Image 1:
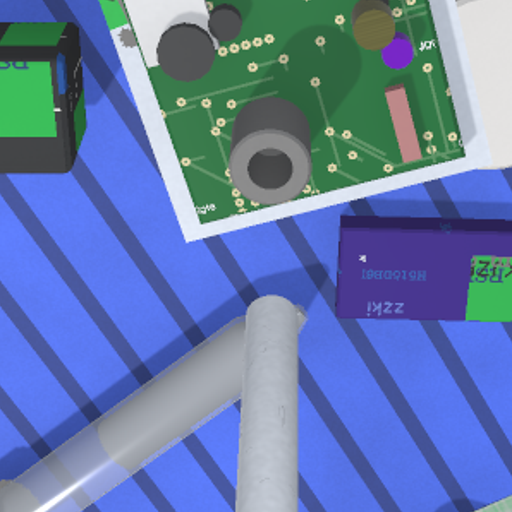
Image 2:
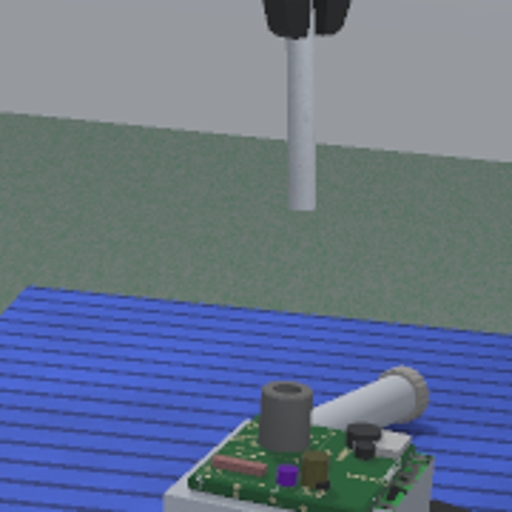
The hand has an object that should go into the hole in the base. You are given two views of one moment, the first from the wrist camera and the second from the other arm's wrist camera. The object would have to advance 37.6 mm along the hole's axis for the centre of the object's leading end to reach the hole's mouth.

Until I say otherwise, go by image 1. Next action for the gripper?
Swing the object's rear end 7° closer to the camera, pivoting on its tip. Move the object 0.6 mm farther from the camera. Then slide it straight in.
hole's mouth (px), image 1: (270, 169)
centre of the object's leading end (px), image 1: (271, 316)
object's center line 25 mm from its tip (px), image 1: (267, 494)
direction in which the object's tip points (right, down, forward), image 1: [0.00, -0.56, 0.83]
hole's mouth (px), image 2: (287, 389)
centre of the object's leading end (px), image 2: (302, 208)
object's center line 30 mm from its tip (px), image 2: (300, 50)
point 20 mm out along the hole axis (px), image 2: (294, 294)
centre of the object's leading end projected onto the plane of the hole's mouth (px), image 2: (288, 390)
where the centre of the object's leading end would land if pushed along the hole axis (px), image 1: (273, 165)

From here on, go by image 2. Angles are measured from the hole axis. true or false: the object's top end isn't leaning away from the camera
false
